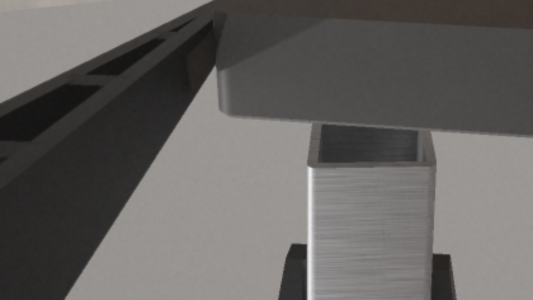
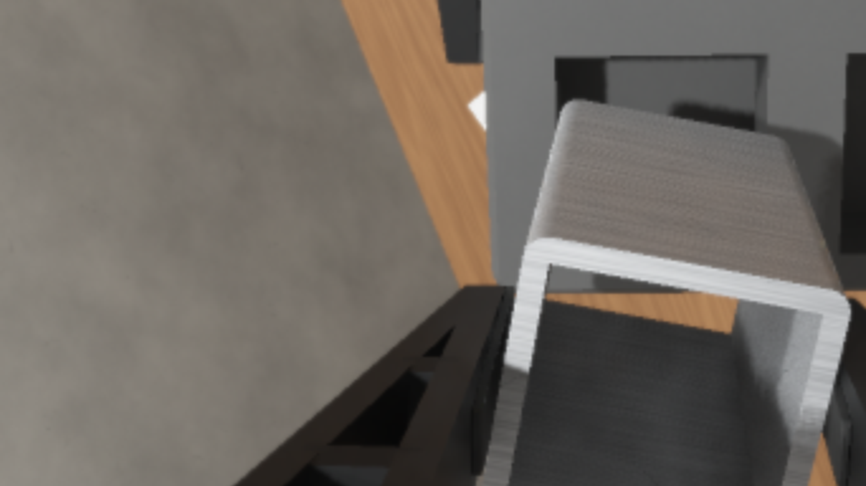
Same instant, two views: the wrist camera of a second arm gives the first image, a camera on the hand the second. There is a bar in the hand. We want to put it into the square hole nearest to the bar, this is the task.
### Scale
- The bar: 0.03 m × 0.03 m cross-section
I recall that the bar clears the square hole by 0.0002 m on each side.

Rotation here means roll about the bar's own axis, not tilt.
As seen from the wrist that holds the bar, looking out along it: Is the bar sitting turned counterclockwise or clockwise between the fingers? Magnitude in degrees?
clockwise, 9 deg
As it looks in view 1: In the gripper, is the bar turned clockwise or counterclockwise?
counterclockwise
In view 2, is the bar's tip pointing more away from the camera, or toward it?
away
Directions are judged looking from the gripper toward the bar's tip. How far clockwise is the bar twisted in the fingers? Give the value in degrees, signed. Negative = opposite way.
+9
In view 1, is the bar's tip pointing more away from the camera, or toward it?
toward
